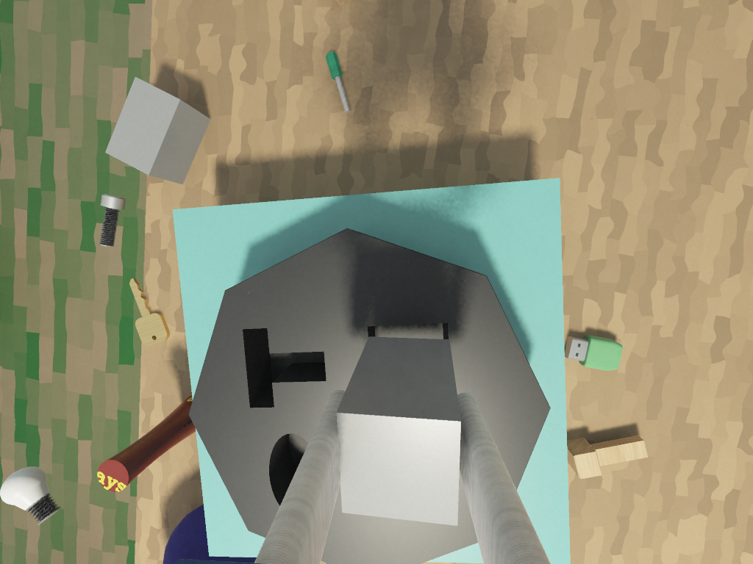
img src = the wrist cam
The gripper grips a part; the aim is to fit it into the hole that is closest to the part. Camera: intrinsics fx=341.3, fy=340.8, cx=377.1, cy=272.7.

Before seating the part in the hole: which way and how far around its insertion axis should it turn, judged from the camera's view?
counterclockwise 3.3°
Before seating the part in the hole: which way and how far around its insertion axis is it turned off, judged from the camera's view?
clockwise 3.3°
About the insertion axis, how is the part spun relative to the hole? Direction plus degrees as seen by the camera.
CW 3.3°
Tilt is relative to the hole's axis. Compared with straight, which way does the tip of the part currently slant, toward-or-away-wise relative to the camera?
Toward the camera
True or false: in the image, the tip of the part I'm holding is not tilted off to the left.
True
